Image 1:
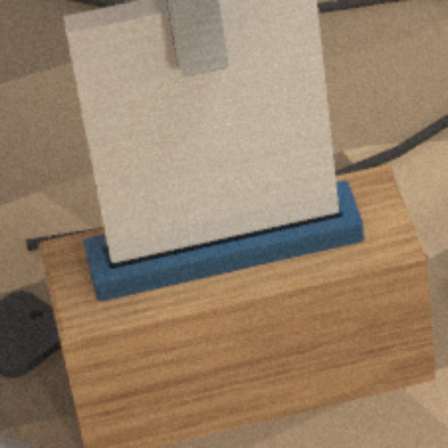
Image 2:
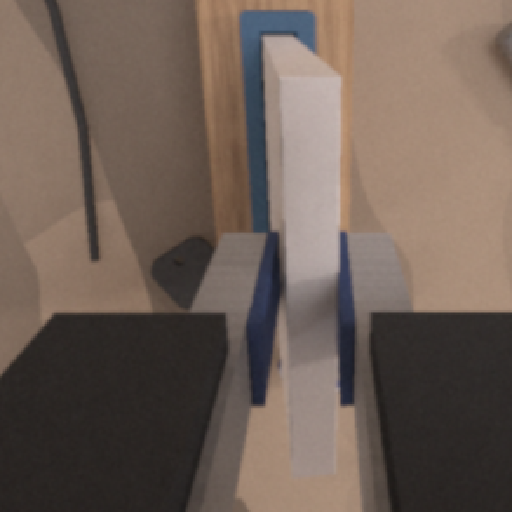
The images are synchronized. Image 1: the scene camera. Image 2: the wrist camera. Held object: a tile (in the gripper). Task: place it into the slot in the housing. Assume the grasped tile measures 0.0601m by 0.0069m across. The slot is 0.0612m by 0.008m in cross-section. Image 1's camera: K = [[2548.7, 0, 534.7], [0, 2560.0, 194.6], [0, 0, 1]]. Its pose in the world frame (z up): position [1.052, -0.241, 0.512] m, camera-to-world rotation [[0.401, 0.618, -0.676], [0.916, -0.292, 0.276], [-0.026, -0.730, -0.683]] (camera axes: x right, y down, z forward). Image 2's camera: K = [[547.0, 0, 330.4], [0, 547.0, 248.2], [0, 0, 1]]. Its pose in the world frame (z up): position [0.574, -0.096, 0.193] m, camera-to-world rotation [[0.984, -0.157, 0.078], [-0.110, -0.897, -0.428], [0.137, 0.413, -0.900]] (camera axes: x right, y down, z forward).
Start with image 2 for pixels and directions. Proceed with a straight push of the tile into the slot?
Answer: Yes. It's lined up and straight, so slide it straight in.
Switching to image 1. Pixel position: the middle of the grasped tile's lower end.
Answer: (223, 229)
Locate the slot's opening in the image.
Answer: (223, 231)
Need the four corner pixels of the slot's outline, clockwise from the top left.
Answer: (104, 247), (333, 195), (341, 215), (109, 267)
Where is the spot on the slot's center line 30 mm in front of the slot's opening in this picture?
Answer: (210, 145)
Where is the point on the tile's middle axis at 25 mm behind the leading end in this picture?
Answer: (213, 157)
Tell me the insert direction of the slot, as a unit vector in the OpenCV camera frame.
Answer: [0.03, 0.73, 0.68]
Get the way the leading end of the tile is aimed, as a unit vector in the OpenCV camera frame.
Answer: [0.02, 0.73, 0.68]
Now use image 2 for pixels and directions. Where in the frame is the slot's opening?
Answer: (282, 160)
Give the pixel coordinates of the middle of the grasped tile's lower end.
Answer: (281, 159)
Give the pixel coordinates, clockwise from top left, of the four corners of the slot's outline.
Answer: (261, 34), (295, 34), (300, 265), (271, 266)
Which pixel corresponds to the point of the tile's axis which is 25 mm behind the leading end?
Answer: (287, 190)
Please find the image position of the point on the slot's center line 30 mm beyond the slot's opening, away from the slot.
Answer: (290, 198)
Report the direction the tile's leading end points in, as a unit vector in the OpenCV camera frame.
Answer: [-0.14, -0.41, 0.90]
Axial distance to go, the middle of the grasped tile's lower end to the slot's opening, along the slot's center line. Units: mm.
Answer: 0.2 mm
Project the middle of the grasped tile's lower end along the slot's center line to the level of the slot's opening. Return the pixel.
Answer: (281, 159)
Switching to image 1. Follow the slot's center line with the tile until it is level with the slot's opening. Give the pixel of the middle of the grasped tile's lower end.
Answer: (224, 229)
